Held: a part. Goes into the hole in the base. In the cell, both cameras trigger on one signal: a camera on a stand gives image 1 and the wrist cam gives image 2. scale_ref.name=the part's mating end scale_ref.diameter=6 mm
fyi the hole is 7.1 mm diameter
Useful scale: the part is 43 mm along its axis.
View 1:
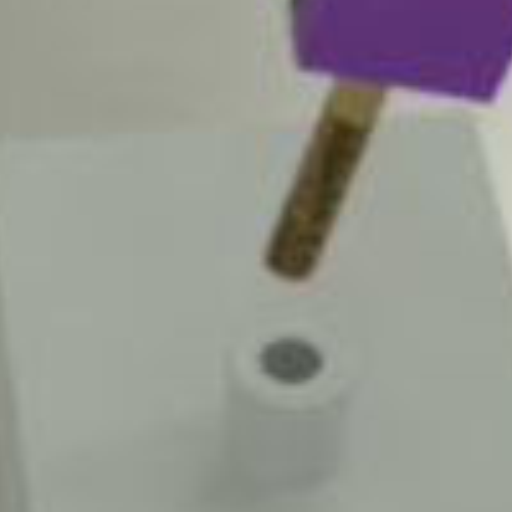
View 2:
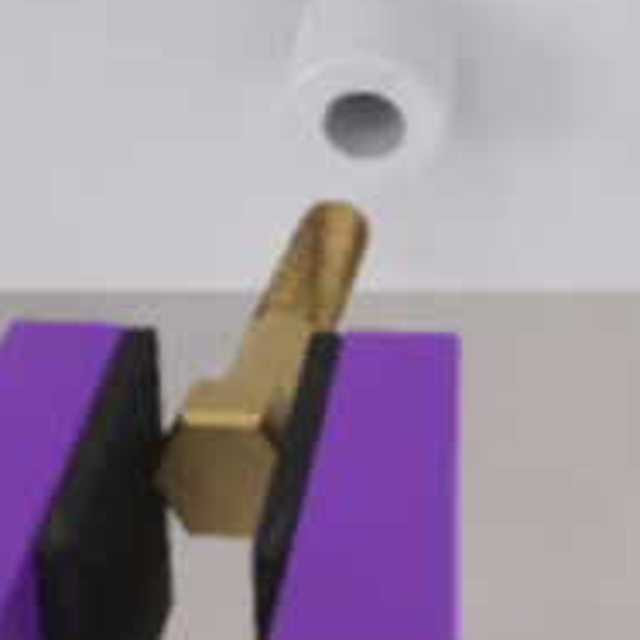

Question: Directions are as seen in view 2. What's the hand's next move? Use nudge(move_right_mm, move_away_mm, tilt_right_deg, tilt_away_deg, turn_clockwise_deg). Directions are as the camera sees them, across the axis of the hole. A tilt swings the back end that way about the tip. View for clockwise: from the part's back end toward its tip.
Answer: nudge(1.1, -0.8, 6, 16, 0)
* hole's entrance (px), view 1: (290, 360)
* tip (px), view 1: (287, 264)
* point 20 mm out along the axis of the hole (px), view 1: (296, 227)
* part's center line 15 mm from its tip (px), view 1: (331, 159)
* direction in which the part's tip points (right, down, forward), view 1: [-0.26, 0.79, 0.56]
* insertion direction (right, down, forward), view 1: [0.03, 0.77, 0.63]
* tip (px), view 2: (335, 232)
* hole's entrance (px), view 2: (364, 126)
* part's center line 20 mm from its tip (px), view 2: (289, 335)
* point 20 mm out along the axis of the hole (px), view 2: (341, 279)
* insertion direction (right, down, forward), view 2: [0.01, -0.69, 0.72]
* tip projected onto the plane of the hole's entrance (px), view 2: (350, 131)
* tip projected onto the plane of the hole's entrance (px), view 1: (283, 353)

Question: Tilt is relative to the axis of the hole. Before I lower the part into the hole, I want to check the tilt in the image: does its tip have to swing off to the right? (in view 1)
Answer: Yes

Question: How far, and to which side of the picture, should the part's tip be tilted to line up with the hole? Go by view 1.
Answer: 16.1° to the right
